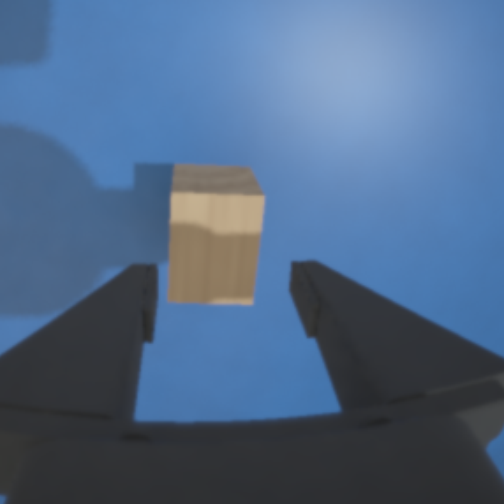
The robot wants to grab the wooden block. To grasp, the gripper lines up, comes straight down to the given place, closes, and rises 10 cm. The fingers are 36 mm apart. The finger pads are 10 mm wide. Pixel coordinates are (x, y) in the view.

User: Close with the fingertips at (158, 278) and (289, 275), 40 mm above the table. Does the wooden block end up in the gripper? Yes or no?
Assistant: No
